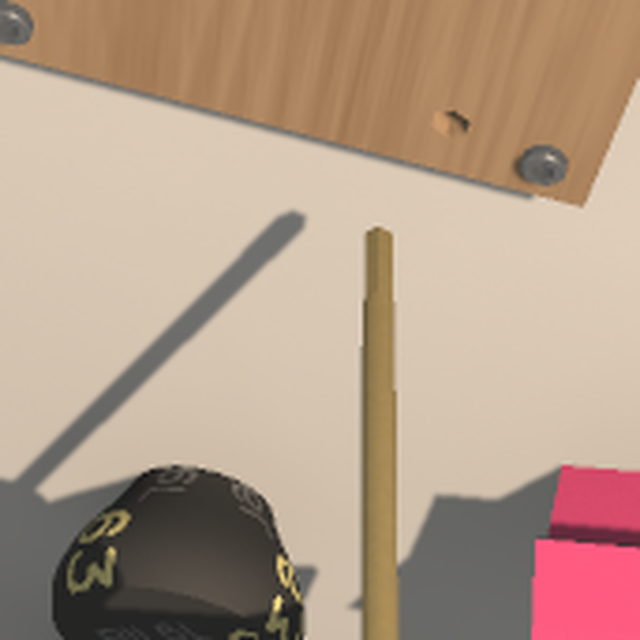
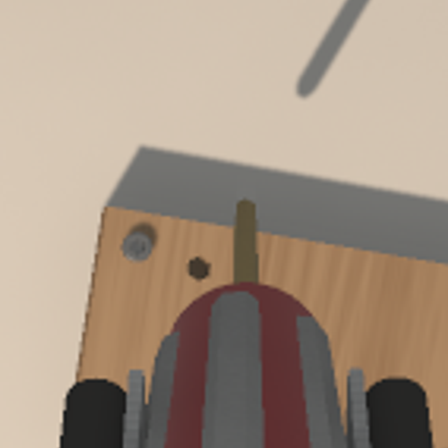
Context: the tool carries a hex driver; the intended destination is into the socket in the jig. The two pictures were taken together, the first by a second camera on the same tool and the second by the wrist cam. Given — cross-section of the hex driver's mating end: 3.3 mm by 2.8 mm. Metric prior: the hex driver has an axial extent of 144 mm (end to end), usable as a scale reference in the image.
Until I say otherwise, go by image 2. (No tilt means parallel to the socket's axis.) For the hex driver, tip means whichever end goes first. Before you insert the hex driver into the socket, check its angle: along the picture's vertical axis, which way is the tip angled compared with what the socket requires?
Up

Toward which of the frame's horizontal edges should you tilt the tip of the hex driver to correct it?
Toward the bottom edge

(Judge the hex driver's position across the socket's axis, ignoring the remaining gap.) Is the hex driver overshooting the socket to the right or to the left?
right

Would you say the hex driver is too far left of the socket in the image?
No

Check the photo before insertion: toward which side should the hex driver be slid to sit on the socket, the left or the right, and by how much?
The left, 5.9 mm

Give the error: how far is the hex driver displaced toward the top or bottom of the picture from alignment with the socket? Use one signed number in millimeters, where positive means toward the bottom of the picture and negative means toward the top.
-8.9 mm

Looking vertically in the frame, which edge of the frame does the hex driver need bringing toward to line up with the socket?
The bottom edge

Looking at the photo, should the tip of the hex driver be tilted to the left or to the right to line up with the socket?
To the left.

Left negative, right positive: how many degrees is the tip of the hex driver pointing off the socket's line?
10°
